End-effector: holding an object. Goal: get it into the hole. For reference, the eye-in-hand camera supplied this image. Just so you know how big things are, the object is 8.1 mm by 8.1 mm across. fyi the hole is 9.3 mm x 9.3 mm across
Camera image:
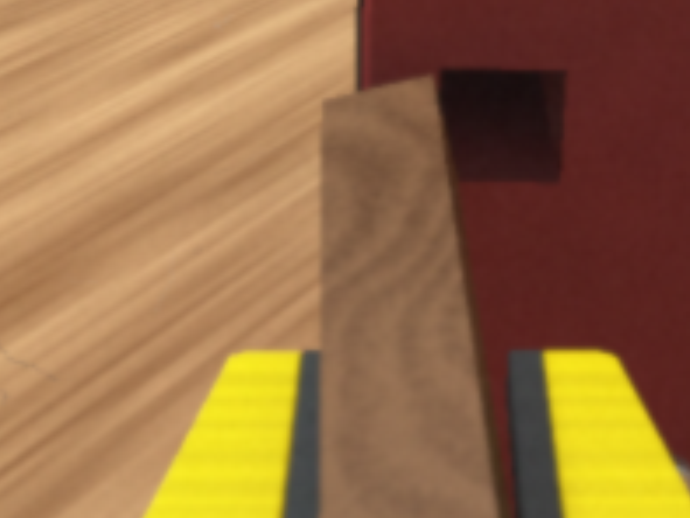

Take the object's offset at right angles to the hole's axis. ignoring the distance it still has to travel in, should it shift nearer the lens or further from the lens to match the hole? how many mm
further from the lens, 0.8 mm
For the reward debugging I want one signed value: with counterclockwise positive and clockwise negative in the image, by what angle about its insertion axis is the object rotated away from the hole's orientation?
14°
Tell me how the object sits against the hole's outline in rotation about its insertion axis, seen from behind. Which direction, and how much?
Counterclockwise, 14 degrees
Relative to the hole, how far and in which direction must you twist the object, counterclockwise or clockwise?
Twist it 14° clockwise.
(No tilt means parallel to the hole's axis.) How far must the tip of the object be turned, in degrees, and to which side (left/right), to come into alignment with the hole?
3 degrees, right
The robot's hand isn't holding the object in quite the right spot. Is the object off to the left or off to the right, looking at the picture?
It's off to the left.
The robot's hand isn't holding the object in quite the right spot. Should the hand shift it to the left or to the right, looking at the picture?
It should shift it to the right.
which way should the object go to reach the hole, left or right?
right
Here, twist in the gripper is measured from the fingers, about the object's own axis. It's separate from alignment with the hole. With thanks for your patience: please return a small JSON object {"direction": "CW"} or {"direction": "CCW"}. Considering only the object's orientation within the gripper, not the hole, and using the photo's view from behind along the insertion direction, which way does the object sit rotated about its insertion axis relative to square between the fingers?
{"direction": "CCW"}
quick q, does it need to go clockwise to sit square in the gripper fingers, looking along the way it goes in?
yes
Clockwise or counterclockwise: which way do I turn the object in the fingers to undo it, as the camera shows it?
clockwise
